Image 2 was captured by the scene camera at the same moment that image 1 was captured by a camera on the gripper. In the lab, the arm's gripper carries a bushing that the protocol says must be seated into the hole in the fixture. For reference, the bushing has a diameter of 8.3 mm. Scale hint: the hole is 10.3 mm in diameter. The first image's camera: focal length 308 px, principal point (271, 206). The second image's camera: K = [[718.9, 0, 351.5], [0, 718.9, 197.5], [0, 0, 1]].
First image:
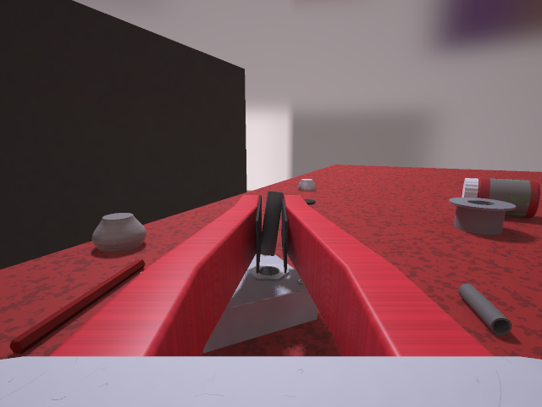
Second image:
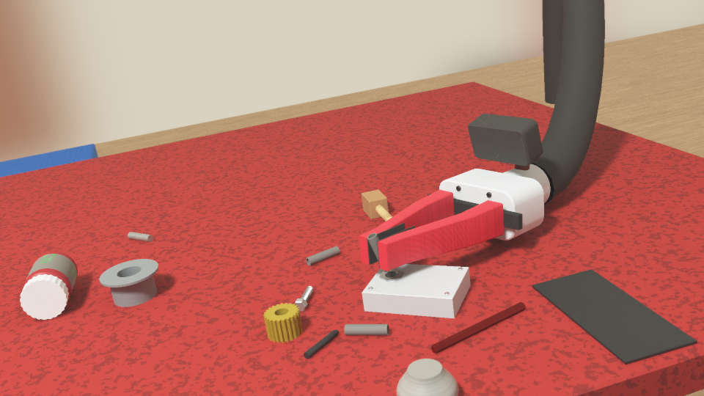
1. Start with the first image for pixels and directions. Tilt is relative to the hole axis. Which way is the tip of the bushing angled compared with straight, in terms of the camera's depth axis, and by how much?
Toward the camera, 14°
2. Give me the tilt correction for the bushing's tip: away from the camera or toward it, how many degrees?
Away from the camera, 14°
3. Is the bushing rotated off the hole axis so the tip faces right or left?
left
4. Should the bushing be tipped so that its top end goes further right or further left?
left
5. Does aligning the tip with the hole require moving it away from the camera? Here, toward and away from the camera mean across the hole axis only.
no
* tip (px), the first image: (266, 254)
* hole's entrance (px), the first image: (269, 270)
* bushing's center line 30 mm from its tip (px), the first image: (275, 195)
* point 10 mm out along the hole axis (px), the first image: (268, 251)
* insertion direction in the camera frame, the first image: [0.00, 0.98, 0.22]
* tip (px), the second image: (387, 268)
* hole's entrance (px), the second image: (391, 274)
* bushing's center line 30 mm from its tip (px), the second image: (372, 237)
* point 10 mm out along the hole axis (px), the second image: (389, 263)
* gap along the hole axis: 7.1 mm
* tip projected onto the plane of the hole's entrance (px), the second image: (388, 276)
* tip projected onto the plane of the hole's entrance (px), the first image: (266, 267)
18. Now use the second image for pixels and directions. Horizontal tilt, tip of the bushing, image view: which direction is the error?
Right
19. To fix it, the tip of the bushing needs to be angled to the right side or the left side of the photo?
It needs to be angled to the left side.
